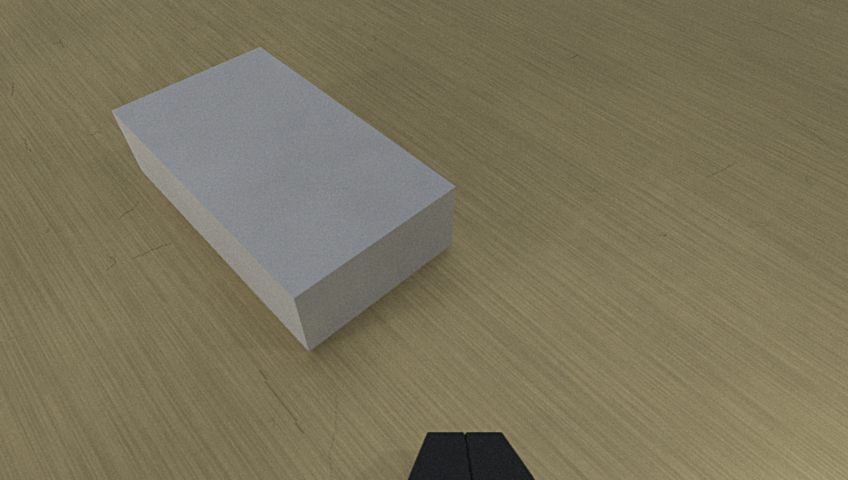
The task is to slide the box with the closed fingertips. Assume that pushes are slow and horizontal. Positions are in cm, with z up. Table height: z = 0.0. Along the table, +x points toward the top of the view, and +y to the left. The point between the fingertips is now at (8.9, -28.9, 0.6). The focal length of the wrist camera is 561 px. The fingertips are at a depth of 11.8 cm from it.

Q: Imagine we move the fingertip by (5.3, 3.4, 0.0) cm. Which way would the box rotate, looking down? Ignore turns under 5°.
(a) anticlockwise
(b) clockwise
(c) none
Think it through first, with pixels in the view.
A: The push goes from (463, 456) to (327, 258).
In the view, it goes mostly up.
The center of mass is at (281, 177). Projected to the push's height, it's at (284, 190).
The push's line passes through the center of mass.
Pushing up, through the center of mass, slides it with almost no turn.
Answer: c
